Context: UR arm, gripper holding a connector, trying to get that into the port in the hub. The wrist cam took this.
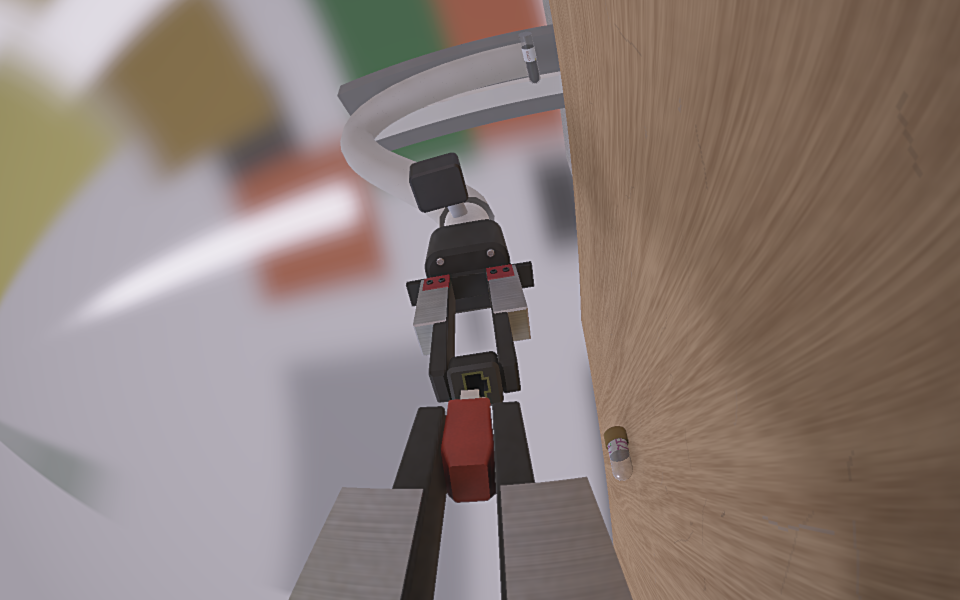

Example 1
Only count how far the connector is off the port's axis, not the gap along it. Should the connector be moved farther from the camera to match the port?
Yes
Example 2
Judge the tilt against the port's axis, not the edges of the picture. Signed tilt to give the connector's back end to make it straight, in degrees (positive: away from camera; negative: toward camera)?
+2.9°
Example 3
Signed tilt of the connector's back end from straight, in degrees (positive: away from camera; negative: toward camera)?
-2.9°
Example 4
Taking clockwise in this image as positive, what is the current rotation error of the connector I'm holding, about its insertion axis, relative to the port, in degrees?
+5.0°
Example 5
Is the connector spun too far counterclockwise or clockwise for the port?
Clockwise
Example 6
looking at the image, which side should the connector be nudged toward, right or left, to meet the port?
right
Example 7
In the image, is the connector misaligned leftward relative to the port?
Yes
